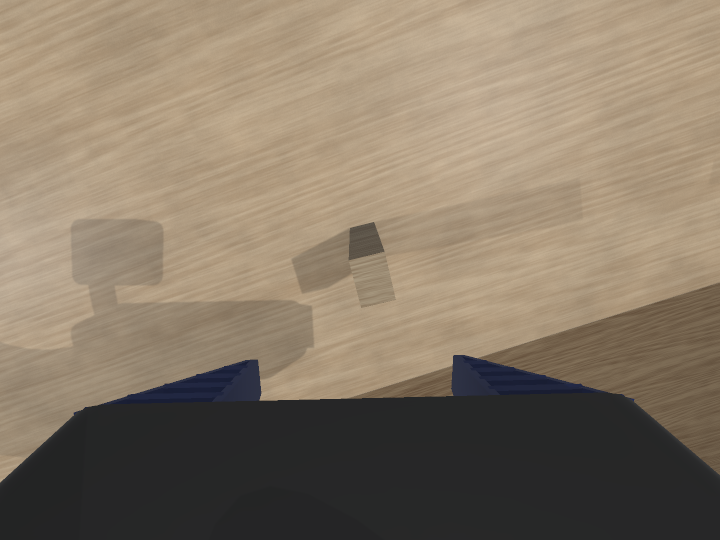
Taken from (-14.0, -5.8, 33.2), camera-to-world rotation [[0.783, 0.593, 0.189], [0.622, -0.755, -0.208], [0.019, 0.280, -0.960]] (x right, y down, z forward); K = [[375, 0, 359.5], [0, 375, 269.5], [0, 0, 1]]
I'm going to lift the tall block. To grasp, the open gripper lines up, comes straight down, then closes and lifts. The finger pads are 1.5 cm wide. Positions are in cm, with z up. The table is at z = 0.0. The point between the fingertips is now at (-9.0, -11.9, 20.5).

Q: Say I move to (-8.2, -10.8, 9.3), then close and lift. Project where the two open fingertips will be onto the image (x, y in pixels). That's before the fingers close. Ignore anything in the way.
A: (319, 278) and (429, 276)

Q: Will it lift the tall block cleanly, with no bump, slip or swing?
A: Yes

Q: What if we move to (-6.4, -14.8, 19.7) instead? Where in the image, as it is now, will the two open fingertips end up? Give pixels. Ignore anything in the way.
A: (278, 444) and (448, 440)

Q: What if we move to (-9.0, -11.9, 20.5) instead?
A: (260, 376) and (452, 371)
